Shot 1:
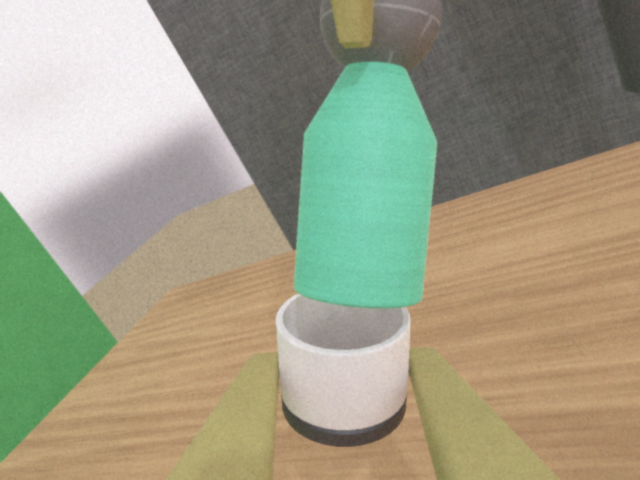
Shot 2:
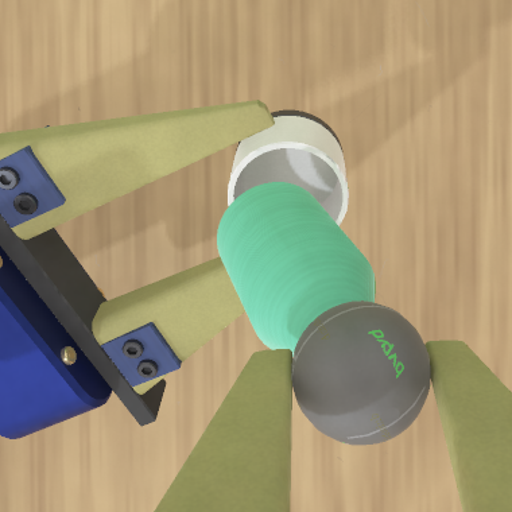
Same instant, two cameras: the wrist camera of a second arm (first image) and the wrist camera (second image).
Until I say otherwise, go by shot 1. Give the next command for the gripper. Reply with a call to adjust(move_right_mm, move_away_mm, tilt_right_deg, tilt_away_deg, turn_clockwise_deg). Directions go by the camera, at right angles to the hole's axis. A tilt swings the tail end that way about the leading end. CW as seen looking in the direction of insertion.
adjust(-3.2, 5.6, -5, -18, 0)
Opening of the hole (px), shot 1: (342, 314)
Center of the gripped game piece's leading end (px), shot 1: (357, 293)
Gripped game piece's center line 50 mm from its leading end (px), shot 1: (377, 50)
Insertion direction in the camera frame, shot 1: [0.03, 0.92, 0.39]
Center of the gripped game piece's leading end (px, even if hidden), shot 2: (271, 232)
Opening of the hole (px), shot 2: (288, 198)
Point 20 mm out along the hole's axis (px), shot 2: (286, 237)
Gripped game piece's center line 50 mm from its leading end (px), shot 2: (346, 349)
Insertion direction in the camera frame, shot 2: [-0.04, -0.42, 0.90]
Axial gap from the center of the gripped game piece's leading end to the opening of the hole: 8.5 mm
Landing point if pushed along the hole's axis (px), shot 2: (272, 216)
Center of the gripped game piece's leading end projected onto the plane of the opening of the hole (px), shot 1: (357, 328)
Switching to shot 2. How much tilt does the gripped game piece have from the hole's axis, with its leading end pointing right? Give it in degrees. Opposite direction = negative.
-17.9
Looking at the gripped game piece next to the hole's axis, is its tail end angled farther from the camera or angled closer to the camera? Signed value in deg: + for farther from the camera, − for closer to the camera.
-3.3
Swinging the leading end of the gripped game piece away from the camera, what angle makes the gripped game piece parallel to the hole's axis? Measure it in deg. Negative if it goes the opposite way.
-3.3
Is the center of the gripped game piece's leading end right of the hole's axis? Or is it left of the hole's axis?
Left
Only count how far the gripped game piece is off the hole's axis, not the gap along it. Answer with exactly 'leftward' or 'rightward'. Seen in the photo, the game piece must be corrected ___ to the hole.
rightward
